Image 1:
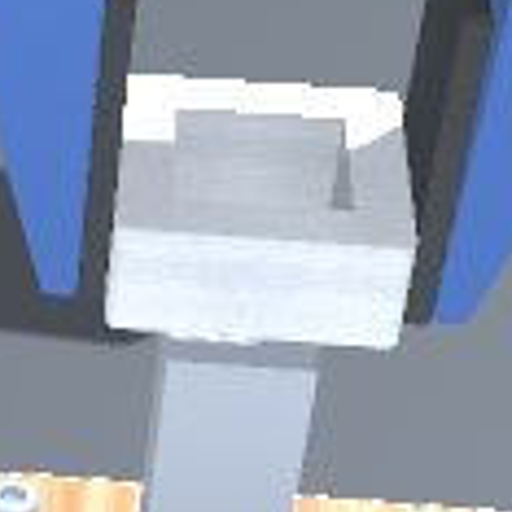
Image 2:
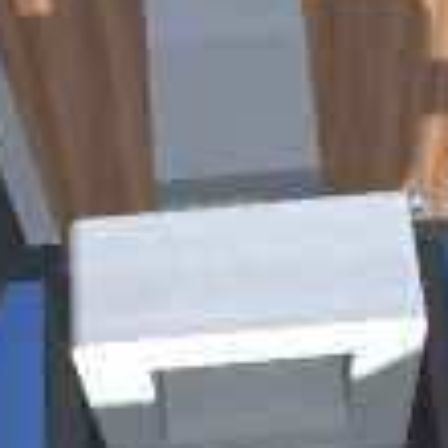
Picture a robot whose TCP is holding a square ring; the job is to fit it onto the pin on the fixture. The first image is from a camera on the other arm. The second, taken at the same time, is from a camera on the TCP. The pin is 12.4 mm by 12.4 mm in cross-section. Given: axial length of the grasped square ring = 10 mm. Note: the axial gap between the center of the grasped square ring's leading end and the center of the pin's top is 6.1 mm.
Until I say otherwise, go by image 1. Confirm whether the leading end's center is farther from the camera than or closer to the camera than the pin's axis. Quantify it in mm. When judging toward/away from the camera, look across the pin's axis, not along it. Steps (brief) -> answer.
Image 1: leading end at [247, 257], pin at [241, 322]
Image 2: leading end at [244, 282], pin at [241, 217]
Let g be the gap along the axis, d the offset away from image 1's camera, and s the offset to the right in image 1
s ≈ -0.3 mm
In image 1 it looks 5.4 mm out along the axis: 0.81 g + 0.58 d = 5.4
In image 2 it looks 5.0 mm out along the axis: 0.86 g - 0.51 d + 0.05 s = 5.0
Solving: g = 6.2 mm, d = 0.6 mm
Answer: farther, 0.6 mm
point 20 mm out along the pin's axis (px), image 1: [271, 117]
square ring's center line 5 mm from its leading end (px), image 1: [254, 206]
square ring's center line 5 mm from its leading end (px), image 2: [249, 342]
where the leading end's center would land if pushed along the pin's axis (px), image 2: [237, 213]
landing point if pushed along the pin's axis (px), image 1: [238, 317]
